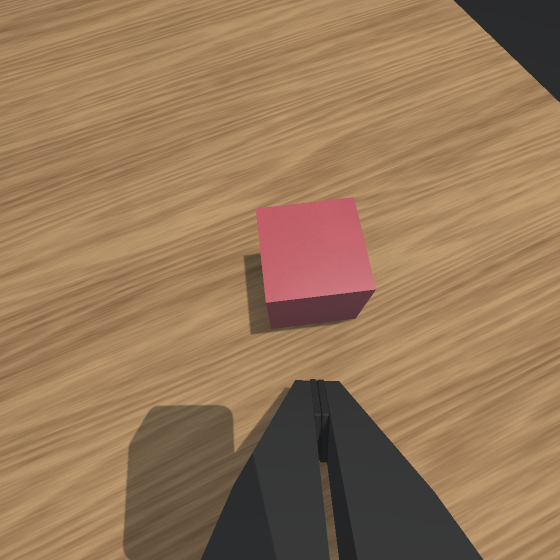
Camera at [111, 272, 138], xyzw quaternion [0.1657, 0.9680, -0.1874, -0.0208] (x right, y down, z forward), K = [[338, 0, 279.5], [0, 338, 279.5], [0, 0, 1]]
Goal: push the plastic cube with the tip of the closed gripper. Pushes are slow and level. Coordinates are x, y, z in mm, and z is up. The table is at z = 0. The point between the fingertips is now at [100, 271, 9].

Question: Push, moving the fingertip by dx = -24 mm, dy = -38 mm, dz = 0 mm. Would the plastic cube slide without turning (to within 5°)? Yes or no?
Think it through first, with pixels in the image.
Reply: The push goes from [316, 400] to [337, 285].
In the image, it goes mostly up.
The center of mass is at [309, 267]. Projected to the push's height, it's at [308, 276].
The push's line passes right of the center of mass.
Pushing up, right of the center of mass, turns it counterclockwise.
Answer: No

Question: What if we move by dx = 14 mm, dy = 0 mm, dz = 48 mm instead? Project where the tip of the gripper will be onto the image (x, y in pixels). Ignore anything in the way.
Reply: [275, 413]

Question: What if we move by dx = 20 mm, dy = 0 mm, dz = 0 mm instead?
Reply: [263, 419]

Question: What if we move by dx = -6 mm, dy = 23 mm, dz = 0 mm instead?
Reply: [357, 461]
